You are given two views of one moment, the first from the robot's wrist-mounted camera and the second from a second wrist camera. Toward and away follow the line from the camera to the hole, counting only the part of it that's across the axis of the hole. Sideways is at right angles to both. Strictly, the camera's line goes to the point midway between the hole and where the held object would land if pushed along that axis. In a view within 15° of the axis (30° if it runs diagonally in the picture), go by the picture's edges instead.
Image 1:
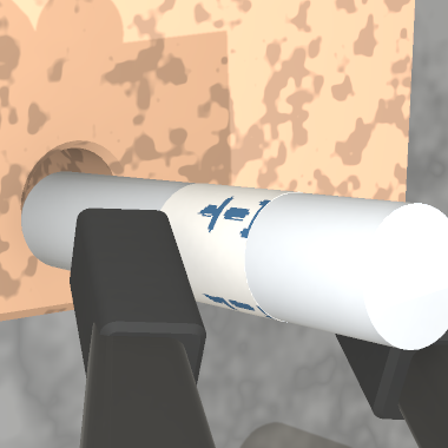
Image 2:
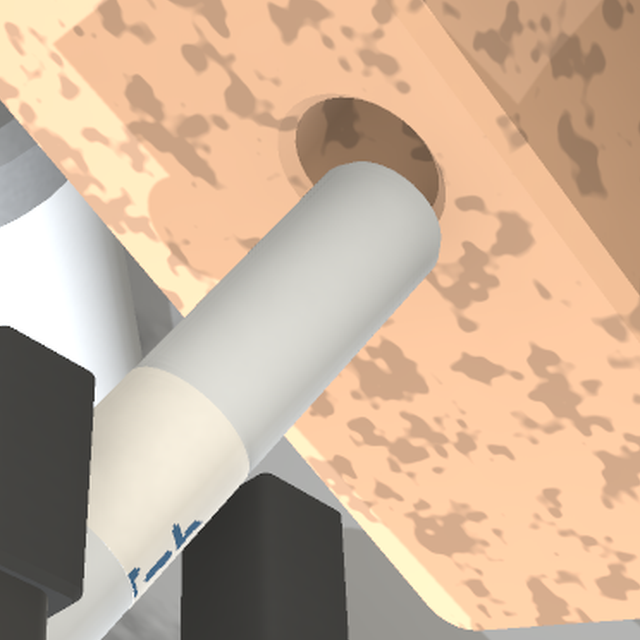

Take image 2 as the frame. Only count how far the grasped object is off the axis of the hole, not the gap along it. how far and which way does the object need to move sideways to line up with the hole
3.2 mm left
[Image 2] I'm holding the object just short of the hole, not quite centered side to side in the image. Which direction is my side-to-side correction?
Leftward.
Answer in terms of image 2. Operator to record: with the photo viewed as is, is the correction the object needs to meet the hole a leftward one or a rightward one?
Leftward
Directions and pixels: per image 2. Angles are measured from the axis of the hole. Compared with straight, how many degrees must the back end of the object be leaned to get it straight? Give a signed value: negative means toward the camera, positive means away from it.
-5°
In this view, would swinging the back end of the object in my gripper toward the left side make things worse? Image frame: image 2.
Yes
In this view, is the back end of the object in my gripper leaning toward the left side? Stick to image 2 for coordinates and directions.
Yes
